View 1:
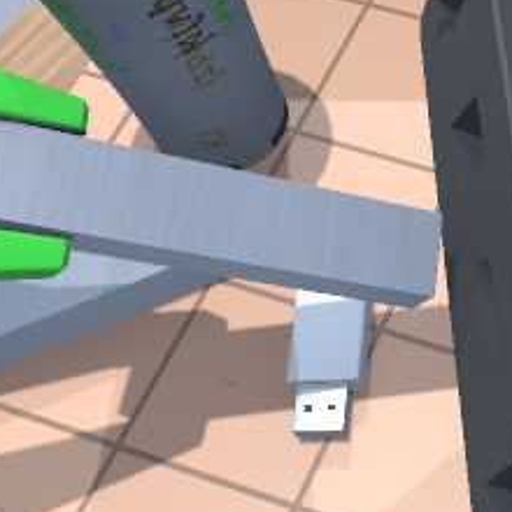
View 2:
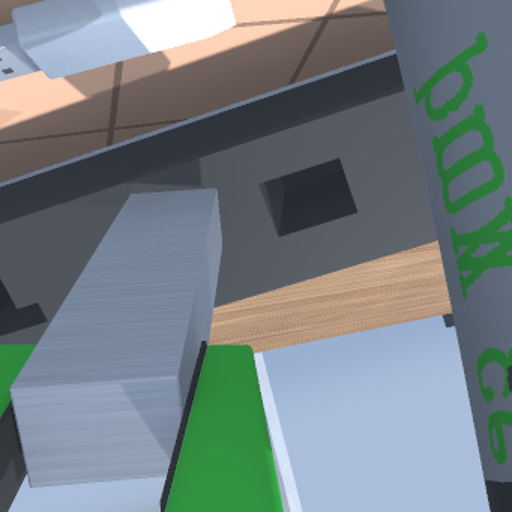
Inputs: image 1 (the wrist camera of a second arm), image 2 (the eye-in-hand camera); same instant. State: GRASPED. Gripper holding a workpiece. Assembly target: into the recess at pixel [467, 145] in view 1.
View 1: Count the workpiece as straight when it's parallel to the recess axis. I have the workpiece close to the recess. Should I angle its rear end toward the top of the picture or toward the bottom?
Bottom
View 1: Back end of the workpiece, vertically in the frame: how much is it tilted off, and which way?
2.6°, up
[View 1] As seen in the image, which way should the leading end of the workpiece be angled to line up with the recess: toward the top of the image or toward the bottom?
top
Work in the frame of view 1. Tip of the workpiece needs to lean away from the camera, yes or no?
Yes
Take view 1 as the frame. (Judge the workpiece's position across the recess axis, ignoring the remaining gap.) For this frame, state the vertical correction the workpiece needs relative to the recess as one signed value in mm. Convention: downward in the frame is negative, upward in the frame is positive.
+27.5 mm
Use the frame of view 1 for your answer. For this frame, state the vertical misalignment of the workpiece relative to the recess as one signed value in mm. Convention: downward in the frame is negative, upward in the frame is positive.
-27.5 mm
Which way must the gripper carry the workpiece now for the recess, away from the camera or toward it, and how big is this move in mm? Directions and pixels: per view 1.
Away from the camera, 9.9 mm.
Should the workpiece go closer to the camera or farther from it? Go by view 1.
Farther
